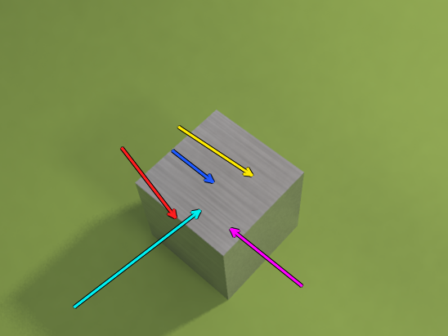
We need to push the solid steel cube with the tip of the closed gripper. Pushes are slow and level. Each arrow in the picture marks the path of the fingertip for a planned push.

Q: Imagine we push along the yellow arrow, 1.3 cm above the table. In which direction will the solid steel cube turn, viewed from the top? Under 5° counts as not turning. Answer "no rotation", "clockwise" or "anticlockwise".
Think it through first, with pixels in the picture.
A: The push goes from (179, 127) to (251, 174).
In the picture, it goes mostly right.
The center of mass is at (222, 205). Projected to the push's height, it's at (223, 214).
The push's line passes above the center of mass.
Pushing right, above the center of mass, turns it clockwise.
Answer: clockwise
